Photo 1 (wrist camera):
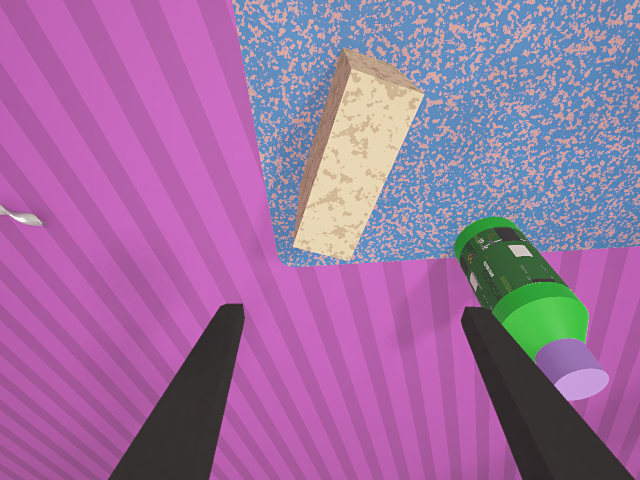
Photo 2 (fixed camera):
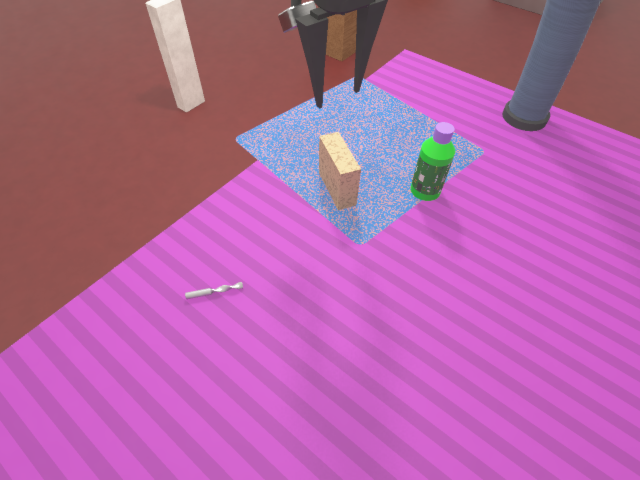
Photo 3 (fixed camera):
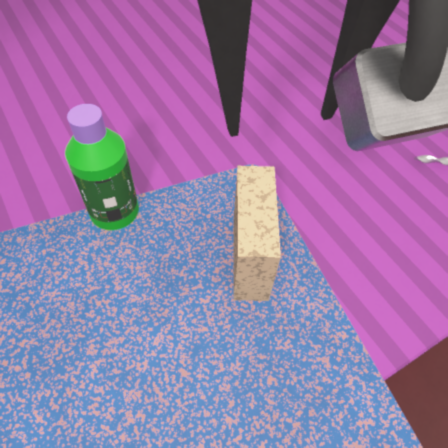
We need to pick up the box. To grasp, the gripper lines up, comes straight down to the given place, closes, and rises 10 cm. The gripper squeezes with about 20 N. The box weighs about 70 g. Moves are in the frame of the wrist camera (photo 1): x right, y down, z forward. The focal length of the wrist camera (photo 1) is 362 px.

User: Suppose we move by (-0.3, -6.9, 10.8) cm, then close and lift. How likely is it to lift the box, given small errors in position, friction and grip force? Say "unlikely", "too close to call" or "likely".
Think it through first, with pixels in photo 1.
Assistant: Open fingertips: (277, 153) and (383, 155)
Their height above the table: 5.2 cm
Way in: clear.
The fingers overlap it by 3.2 cm from their tips.
Width at the pads: 3.9 cm
Once gripped, the pads press on it about 15° from head-on.
Weight: about 70 g
Center of mass: (345, 150), 0.2 cm horizontally from the middle of where it's gripped
The pads can hold that.
Answer: likely
